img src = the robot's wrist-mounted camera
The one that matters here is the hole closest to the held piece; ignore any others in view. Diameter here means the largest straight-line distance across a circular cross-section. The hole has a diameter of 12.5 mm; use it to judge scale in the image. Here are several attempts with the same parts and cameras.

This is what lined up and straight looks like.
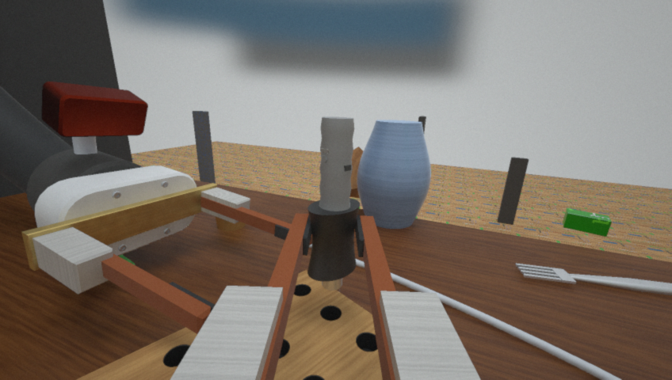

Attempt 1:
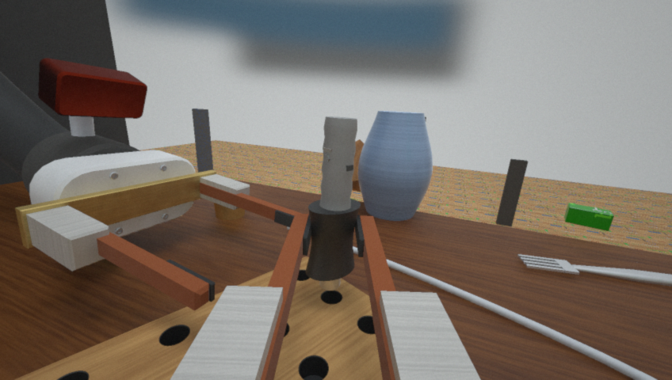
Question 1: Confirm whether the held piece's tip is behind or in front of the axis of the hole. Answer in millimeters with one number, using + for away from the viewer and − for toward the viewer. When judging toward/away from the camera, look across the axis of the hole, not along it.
0
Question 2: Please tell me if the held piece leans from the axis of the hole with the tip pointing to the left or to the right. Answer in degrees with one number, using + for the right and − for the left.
-1
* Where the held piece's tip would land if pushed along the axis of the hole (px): [329, 296]

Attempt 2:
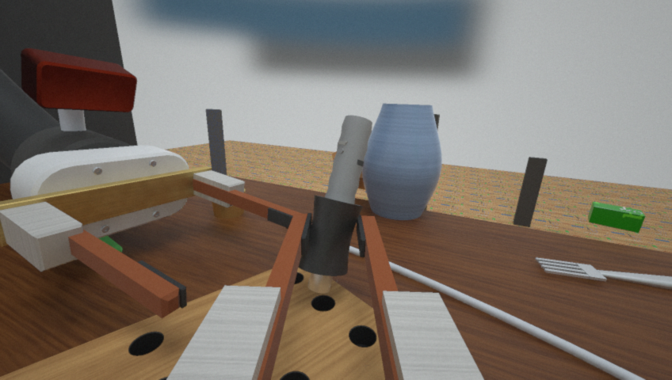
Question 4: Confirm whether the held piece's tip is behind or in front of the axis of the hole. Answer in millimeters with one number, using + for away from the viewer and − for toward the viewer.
3
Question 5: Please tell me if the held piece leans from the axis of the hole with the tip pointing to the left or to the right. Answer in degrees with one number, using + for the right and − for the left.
-12
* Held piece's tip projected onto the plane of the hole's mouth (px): [318, 299]

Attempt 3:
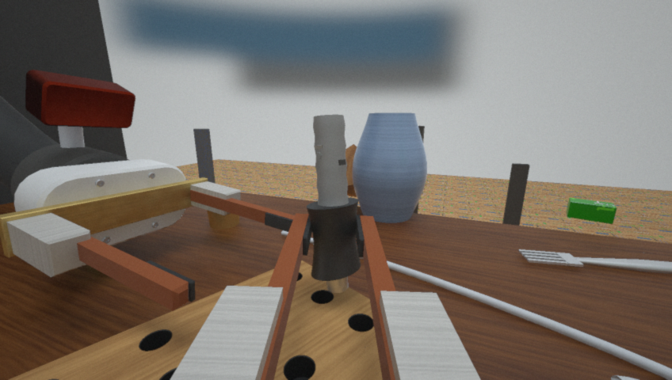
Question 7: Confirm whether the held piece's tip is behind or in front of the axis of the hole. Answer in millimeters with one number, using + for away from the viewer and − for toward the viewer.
0
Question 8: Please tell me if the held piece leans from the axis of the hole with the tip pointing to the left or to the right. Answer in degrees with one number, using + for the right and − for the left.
3
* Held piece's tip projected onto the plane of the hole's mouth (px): [337, 296]
